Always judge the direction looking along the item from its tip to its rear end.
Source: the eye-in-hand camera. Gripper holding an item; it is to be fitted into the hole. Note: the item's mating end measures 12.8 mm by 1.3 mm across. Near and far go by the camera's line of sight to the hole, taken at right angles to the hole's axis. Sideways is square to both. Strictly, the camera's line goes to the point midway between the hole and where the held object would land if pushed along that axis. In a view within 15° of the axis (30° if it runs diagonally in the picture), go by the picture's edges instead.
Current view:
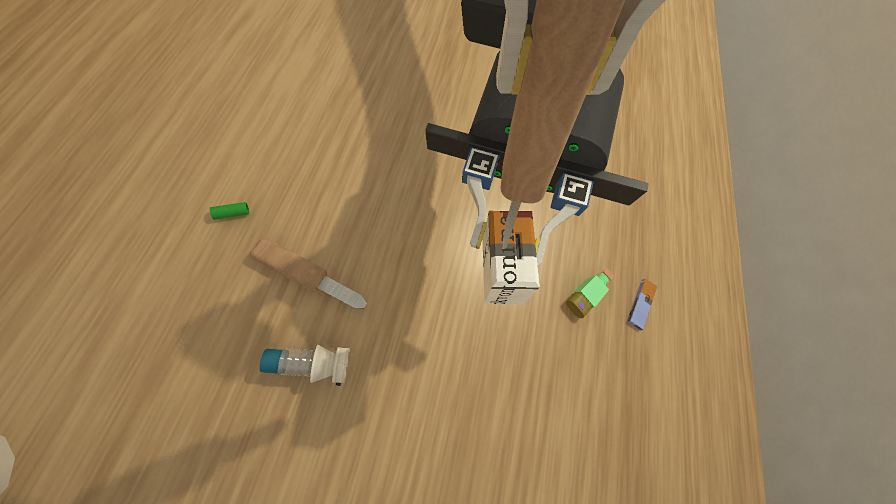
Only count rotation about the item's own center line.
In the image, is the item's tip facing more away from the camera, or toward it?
away
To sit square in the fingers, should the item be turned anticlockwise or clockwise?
clockwise
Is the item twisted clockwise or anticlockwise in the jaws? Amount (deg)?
8° anticlockwise
